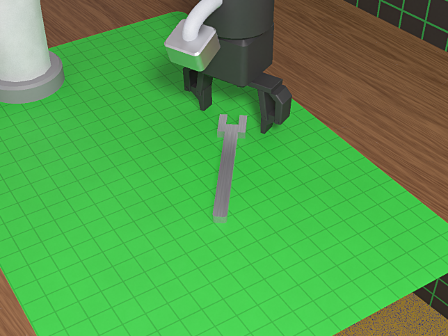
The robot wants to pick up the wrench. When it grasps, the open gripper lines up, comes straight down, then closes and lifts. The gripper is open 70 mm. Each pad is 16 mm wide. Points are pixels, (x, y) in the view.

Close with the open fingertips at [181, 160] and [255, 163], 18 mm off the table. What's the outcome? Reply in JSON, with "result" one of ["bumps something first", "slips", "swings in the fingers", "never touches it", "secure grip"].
{"result": "never touches it"}
